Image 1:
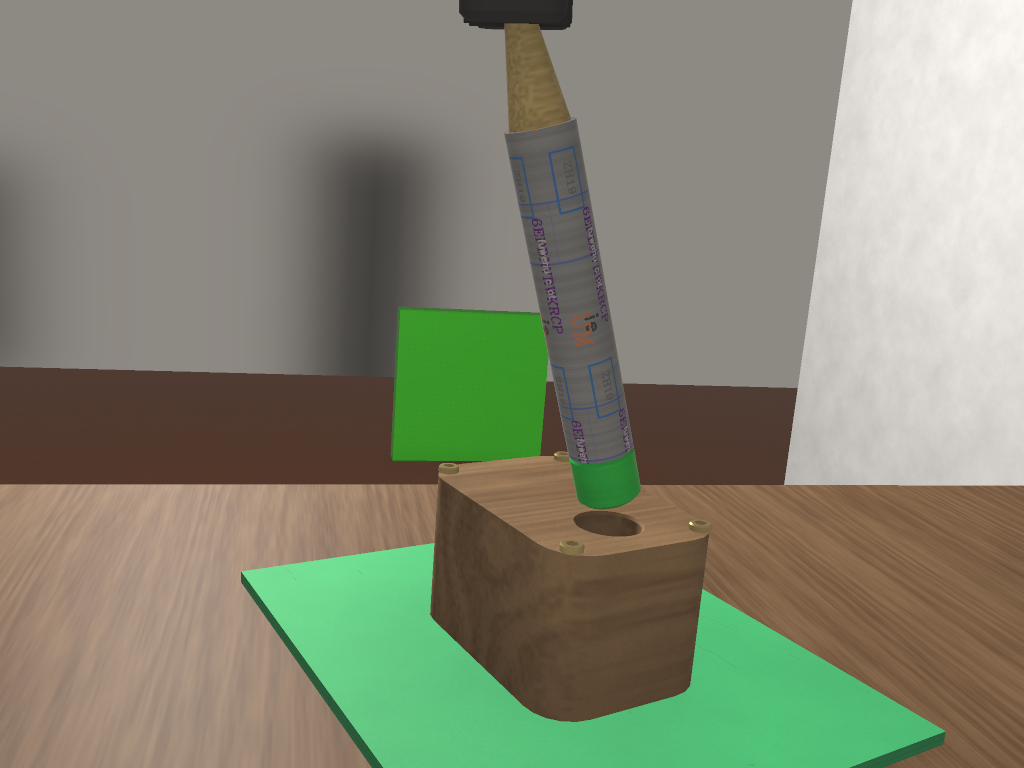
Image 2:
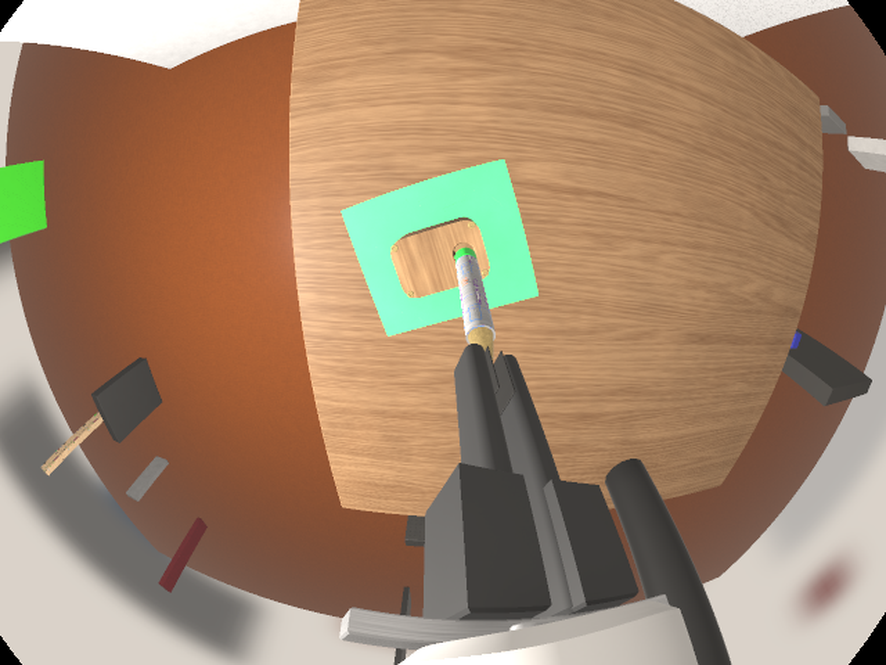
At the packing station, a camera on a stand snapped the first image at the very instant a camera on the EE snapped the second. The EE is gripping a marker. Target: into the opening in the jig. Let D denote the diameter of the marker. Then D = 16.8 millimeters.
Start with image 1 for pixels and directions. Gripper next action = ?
Tilt the marker's back end 14.6° to the right and 10.0° away from the viewer, pivoting on its leading end. Move the marker 0.6 mm to the right and 1.0 mm away from the viewer. Then guide it straight in.
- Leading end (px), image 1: (609, 495)
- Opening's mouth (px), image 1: (609, 523)
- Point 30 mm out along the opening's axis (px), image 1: (620, 413)
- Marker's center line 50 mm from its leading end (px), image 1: (575, 314)
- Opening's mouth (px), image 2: (464, 253)
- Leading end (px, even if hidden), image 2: (465, 256)
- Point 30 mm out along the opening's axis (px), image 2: (465, 260)
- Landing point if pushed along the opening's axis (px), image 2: (465, 254)
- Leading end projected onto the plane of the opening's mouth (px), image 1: (606, 524)
